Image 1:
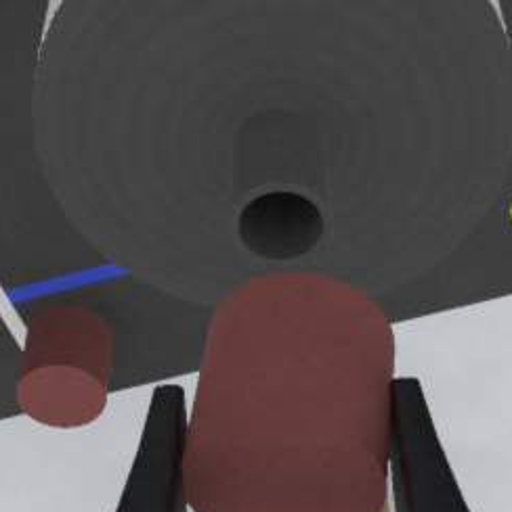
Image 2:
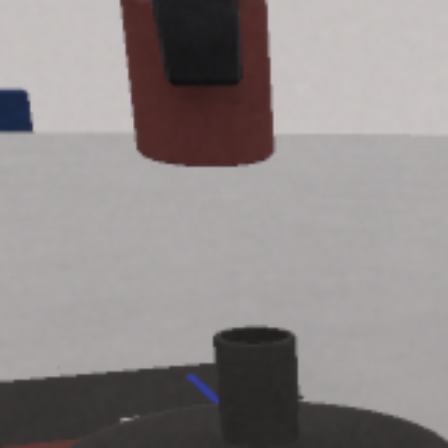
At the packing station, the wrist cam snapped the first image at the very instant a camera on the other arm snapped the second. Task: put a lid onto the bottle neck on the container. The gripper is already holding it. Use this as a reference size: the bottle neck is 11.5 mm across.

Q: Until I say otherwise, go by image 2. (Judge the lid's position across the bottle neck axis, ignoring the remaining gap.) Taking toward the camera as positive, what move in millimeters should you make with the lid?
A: 1.7 mm
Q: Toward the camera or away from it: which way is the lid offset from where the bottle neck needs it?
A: Away
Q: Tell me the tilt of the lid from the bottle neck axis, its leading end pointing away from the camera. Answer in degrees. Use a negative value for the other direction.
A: 7
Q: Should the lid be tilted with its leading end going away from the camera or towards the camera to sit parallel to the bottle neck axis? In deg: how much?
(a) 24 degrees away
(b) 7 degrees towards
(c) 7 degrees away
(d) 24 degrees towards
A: b
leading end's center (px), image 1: (302, 342)
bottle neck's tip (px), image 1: (280, 226)
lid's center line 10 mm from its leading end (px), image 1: (291, 416)
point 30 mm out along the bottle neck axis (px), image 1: (286, 421)
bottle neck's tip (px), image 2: (254, 335)
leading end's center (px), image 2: (206, 151)
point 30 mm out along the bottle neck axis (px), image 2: (240, 106)
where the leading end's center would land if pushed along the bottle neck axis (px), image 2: (220, 333)
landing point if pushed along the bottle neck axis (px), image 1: (295, 191)
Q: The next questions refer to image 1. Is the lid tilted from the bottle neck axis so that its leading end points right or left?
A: right
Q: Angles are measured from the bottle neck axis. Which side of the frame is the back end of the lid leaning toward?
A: Left
